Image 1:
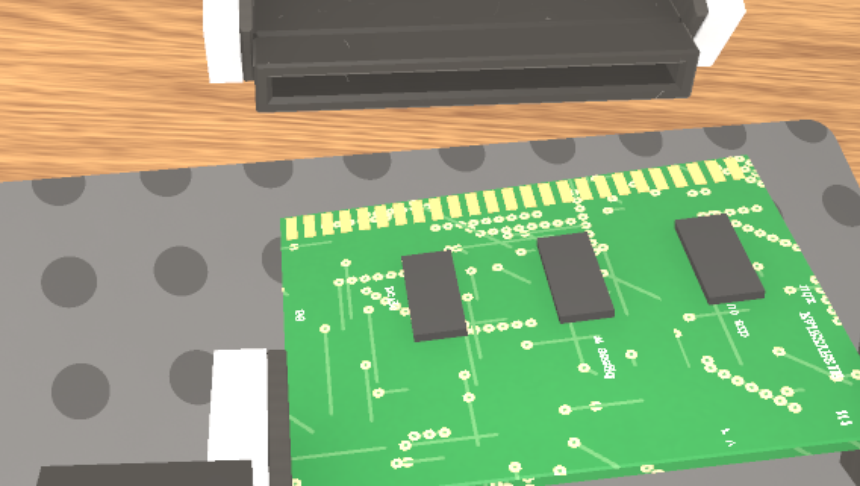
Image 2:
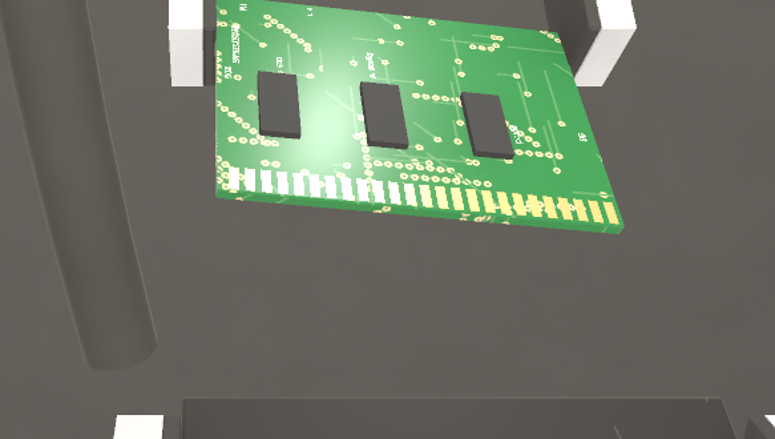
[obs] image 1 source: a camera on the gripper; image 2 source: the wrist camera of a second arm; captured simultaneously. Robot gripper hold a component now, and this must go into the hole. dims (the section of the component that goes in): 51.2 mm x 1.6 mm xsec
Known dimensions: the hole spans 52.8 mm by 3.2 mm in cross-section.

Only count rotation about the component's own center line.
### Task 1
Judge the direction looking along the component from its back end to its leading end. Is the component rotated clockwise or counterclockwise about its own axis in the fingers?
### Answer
Counterclockwise
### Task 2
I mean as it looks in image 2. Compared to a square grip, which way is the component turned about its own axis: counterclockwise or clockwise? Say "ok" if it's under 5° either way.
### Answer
Clockwise
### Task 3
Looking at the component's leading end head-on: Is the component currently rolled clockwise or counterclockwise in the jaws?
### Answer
Clockwise
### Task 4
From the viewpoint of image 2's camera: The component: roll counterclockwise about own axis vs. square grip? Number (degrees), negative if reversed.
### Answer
-8
